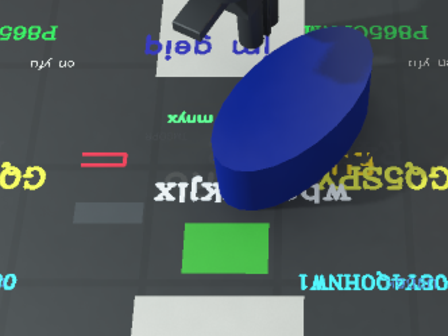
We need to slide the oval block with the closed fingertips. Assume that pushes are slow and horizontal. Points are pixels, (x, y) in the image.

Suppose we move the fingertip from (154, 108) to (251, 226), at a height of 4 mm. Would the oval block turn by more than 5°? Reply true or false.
true
